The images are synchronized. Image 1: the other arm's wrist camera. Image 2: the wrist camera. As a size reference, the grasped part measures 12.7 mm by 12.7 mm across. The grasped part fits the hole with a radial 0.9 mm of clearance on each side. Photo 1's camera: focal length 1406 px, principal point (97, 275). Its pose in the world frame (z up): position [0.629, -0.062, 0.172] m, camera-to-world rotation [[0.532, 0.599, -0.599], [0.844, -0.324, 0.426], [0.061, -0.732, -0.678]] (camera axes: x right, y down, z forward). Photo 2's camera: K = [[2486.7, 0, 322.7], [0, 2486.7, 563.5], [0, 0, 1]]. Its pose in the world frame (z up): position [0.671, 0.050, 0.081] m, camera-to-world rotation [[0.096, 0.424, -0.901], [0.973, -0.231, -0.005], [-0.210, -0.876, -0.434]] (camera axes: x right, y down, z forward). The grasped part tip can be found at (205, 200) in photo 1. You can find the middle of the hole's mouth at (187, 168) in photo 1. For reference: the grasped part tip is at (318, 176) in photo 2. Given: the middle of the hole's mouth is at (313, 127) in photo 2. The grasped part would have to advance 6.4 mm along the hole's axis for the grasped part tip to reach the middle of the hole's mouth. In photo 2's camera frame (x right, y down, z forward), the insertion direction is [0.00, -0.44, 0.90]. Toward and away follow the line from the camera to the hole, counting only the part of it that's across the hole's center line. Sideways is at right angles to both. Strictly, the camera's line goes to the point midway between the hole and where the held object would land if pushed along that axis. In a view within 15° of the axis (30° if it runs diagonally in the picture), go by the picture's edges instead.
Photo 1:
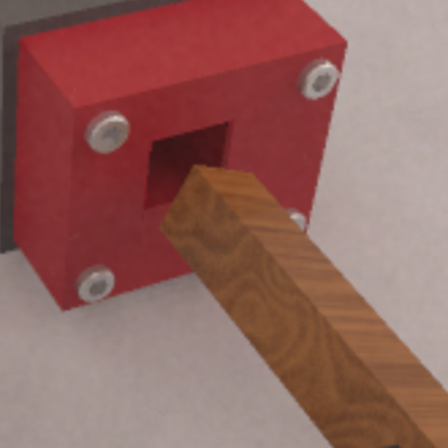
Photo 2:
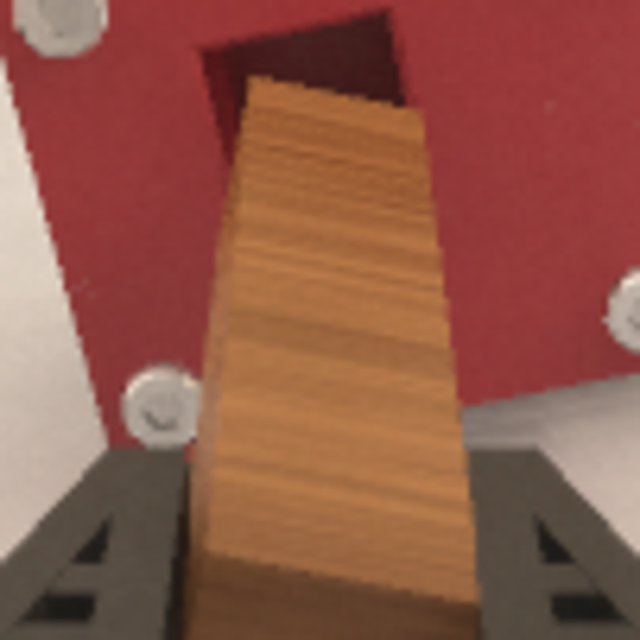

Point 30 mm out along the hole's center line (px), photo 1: (283, 282)
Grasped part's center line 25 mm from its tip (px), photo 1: (287, 297)
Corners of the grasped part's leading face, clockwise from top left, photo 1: (194, 164), (251, 173), (216, 233), (158, 227)
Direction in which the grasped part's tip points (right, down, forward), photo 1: [-0.45, -0.63, 0.64]
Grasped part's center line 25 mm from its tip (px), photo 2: (318, 293)
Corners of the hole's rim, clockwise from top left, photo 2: (198, 55), (387, 15), (424, 197), (241, 235)
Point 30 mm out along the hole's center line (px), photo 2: (311, 259)
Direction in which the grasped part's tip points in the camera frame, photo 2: [0.00, -0.44, 0.90]
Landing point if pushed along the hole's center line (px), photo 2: (318, 150)
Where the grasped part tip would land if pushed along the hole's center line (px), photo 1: (186, 177)

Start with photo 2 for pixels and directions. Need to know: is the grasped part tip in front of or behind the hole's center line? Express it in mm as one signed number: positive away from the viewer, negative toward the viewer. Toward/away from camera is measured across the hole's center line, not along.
1.8

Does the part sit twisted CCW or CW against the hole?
It sits twisted 24° CW.

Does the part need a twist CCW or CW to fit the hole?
It needs a 24° twist CCW.

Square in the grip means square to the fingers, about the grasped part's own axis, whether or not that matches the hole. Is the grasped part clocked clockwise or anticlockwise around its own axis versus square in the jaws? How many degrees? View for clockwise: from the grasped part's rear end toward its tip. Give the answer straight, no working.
Clockwise, 12 degrees

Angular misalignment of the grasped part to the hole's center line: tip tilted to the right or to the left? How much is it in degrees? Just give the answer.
0 degrees
